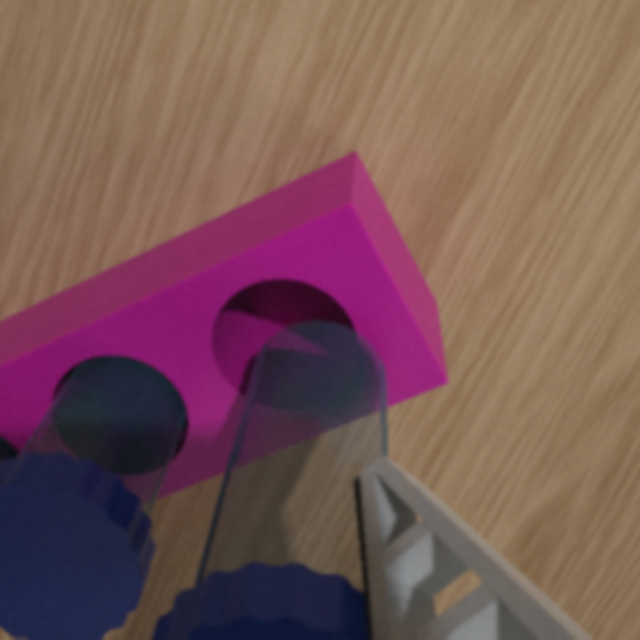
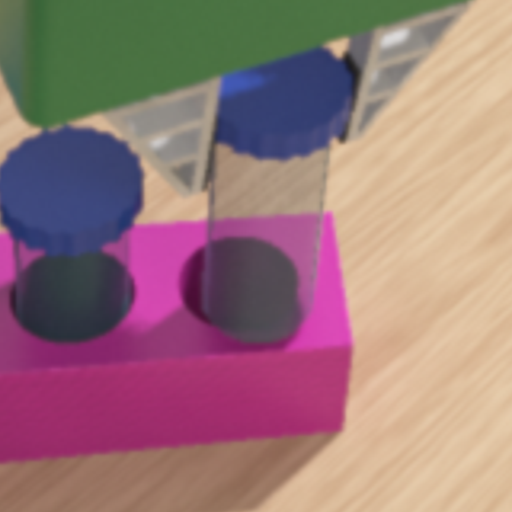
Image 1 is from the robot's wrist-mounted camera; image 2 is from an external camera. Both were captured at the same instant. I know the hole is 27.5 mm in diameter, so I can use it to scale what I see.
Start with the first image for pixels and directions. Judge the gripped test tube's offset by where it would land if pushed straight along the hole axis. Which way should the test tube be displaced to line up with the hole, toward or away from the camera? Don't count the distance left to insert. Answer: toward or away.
toward
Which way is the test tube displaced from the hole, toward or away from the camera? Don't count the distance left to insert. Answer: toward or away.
away
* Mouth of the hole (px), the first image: (284, 345)
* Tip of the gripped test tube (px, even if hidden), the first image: (319, 378)
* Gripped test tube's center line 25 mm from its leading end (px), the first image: (308, 467)
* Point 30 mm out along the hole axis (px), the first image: (261, 449)
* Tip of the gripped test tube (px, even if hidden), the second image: (257, 301)
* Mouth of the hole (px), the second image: (238, 282)
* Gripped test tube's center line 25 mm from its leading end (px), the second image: (264, 225)
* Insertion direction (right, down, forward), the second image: [-0.13, 0.79, 0.59]
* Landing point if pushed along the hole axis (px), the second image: (257, 307)
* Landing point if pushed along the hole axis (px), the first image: (320, 372)
